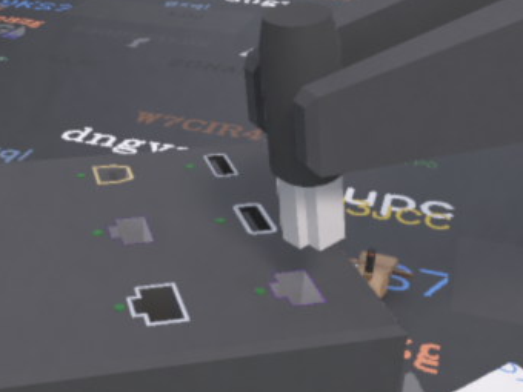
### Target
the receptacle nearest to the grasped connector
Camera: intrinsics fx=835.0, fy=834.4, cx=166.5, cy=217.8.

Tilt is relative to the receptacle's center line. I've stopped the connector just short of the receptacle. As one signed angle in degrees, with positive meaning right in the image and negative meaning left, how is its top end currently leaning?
-9°

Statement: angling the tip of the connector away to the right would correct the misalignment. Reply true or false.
false

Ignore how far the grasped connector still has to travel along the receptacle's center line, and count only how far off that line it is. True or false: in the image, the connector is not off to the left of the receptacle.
True

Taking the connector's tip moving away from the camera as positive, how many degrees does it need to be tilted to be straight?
-5°

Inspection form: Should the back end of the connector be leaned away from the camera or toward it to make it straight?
The back end should be leaned 5° away from the camera.

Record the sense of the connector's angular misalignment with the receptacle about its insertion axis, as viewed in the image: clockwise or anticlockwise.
anticlockwise

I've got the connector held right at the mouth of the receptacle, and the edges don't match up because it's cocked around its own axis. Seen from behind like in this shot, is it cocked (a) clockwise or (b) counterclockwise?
b

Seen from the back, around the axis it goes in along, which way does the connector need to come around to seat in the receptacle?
Clockwise

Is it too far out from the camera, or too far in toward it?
Too far out from the camera, 1.5 mm.

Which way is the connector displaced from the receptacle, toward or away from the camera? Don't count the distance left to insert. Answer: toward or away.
away

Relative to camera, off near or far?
Far
